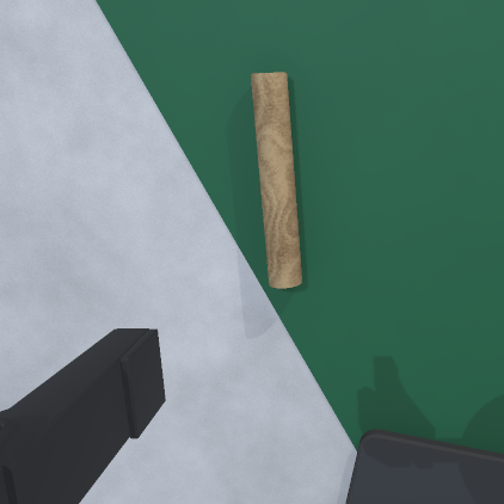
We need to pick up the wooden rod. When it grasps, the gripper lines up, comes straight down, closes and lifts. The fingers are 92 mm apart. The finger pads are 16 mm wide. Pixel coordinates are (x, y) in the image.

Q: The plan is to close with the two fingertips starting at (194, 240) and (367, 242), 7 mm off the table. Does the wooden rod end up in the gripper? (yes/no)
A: yes
